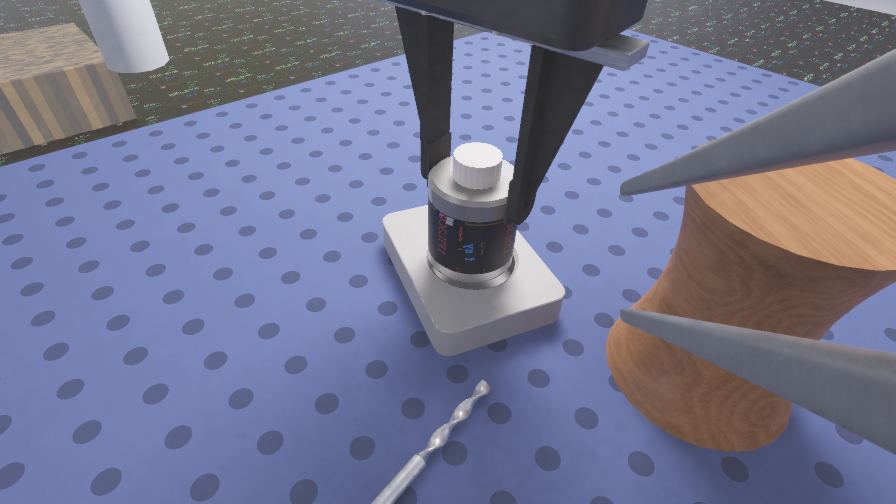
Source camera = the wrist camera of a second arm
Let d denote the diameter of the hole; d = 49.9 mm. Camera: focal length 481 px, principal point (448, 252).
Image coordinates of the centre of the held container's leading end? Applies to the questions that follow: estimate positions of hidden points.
(469, 255)
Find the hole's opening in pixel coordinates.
(472, 256)
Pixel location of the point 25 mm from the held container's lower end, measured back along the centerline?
(472, 220)
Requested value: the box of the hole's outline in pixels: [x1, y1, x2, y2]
[429, 229, 515, 287]
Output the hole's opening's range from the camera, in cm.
28.1 cm
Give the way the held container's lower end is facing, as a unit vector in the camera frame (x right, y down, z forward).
[-0.03, 0.75, 0.66]
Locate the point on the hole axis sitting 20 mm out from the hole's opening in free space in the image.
(474, 229)
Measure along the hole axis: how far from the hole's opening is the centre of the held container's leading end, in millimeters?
2.9 mm
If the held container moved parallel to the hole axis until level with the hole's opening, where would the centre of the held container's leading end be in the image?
(469, 258)
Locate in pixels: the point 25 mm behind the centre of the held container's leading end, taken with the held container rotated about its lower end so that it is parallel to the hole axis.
(472, 220)
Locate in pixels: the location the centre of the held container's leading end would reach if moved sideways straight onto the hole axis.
(472, 252)
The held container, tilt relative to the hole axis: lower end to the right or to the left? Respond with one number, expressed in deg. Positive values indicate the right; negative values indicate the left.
0
